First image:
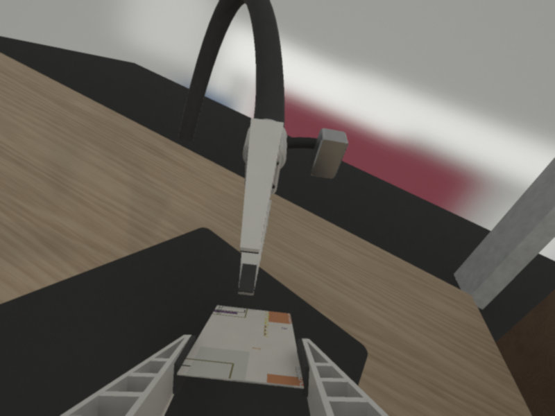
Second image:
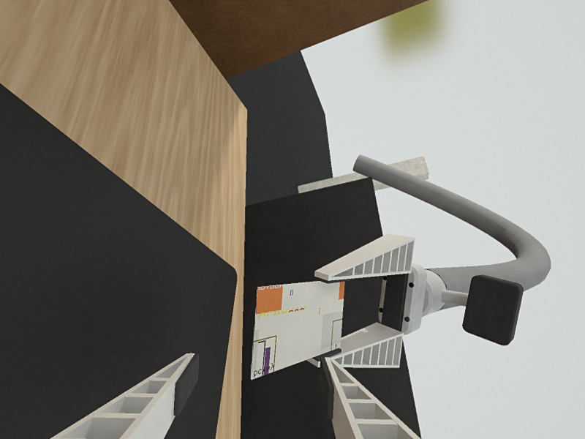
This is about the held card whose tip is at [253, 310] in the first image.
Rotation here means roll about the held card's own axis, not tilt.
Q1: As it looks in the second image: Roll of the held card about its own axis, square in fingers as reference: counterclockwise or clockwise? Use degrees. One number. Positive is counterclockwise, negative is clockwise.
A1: 4
